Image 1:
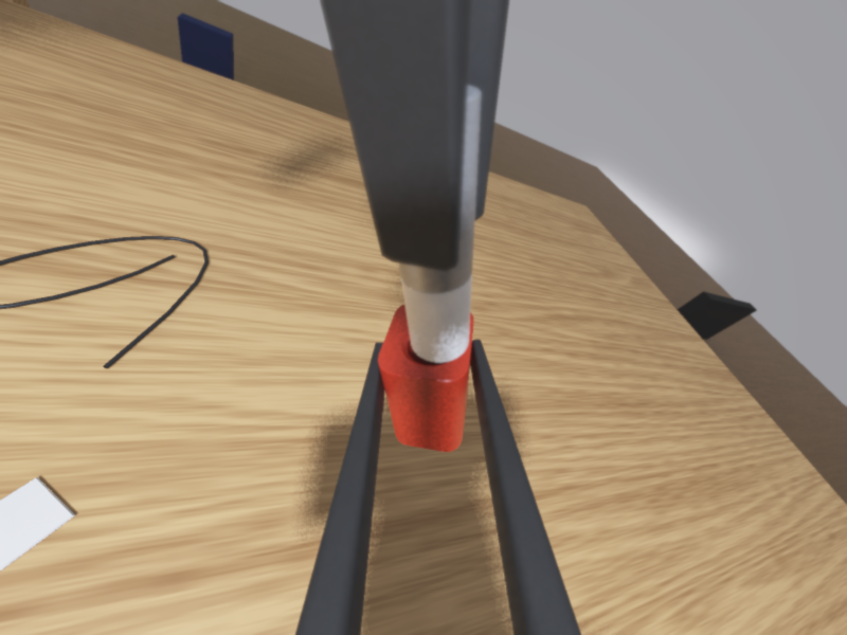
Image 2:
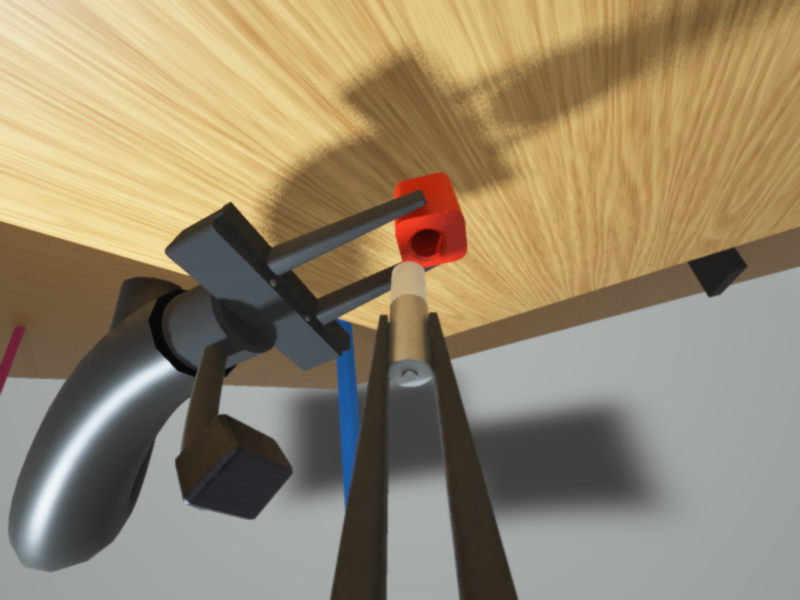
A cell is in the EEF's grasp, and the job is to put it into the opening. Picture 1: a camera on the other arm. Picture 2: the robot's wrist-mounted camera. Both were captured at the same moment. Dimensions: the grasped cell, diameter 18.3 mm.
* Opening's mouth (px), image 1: (430, 342)
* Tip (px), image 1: (439, 339)
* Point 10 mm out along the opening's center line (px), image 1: (430, 324)
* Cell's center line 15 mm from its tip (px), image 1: (437, 305)
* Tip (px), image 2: (408, 274)
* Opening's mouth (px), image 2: (427, 245)
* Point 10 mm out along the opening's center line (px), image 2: (428, 254)
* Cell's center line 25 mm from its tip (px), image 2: (408, 305)
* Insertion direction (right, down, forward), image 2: [-0.01, -0.66, 0.75]
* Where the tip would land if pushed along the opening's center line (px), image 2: (407, 257)
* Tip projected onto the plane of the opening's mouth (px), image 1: (440, 371)
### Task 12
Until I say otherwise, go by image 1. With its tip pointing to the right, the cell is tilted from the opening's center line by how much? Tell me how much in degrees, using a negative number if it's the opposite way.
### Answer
1
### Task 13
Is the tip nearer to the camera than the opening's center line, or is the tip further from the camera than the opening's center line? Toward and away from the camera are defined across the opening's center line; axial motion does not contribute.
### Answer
Nearer
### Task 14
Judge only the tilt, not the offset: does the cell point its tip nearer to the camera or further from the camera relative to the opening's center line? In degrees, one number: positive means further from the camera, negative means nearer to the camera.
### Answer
1
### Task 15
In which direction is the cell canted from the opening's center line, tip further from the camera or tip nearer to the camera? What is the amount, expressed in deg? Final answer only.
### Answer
1° further
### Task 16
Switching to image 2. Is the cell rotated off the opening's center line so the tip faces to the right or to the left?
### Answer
Right
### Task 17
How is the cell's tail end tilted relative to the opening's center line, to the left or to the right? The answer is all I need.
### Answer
Left
